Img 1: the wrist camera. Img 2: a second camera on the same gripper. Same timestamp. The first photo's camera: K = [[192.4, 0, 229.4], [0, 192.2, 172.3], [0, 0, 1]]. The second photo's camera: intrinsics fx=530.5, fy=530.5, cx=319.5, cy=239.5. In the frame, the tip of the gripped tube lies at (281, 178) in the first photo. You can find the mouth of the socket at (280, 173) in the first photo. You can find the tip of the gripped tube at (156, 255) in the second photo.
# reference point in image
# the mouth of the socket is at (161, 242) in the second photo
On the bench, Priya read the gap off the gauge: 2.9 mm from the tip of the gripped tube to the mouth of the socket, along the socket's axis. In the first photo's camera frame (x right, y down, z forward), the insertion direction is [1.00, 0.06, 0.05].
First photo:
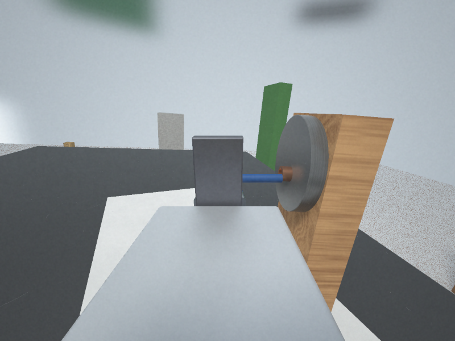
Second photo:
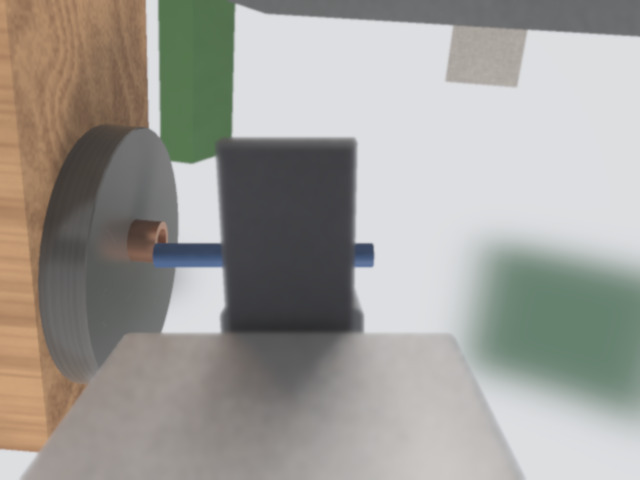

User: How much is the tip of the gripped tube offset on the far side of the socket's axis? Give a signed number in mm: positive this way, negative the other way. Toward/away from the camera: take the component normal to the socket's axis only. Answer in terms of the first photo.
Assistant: -14.5
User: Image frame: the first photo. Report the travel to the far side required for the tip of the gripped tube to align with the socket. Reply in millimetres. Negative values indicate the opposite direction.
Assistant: 14.5
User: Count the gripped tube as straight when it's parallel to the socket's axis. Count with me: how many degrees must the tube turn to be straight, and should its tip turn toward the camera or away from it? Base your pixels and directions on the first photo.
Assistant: 3.0 degrees, away from the camera.
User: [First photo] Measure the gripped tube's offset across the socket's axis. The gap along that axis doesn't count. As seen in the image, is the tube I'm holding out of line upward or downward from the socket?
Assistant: downward
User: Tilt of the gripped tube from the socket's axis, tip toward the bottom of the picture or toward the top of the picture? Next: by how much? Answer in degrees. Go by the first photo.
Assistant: 3.6° up
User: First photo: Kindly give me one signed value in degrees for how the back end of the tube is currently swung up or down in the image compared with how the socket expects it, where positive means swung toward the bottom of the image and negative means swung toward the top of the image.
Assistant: +3.6°
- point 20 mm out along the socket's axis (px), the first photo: (262, 172)
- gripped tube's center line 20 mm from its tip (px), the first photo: (261, 178)
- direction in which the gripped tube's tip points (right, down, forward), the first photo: [1.00, 0.00, 0.00]
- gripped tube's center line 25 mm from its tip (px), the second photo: (223, 255)
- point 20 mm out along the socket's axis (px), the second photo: (211, 246)
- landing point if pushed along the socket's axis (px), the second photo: (148, 254)
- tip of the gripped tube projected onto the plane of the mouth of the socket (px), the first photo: (284, 178)
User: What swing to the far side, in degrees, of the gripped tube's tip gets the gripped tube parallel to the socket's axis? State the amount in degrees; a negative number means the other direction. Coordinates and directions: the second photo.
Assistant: 0.1
